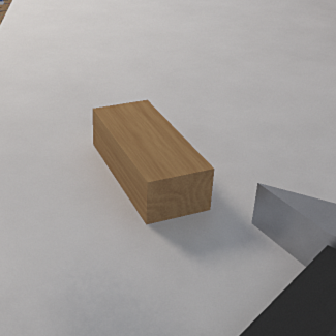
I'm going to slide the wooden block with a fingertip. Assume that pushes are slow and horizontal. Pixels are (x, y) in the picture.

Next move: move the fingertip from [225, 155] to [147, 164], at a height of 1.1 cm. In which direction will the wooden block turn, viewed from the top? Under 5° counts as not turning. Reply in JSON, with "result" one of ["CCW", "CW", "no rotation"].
{"result": "CW"}
